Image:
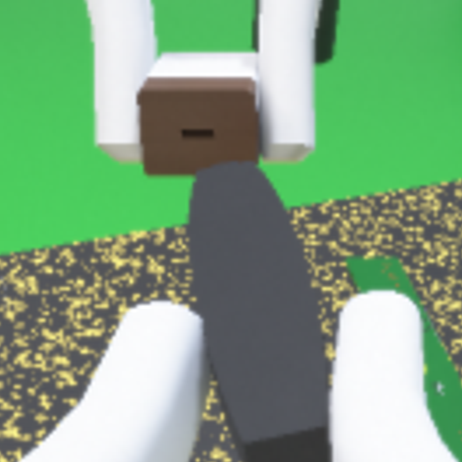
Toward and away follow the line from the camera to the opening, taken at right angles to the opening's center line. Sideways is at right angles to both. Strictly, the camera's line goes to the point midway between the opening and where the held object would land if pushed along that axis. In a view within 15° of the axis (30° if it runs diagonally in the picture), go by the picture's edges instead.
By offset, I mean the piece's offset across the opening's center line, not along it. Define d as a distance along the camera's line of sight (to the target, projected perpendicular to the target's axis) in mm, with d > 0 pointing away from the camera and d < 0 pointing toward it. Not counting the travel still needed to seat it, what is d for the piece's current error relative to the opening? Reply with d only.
2

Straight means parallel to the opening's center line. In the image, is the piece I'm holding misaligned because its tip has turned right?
No

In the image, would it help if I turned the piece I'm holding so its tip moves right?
Yes

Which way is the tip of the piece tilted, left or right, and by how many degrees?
Left, 9 degrees

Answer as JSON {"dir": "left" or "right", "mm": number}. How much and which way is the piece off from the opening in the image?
{"dir": "right", "mm": 5}

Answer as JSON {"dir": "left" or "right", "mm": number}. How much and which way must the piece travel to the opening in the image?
{"dir": "left", "mm": 5}

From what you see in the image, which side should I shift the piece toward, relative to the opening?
The left
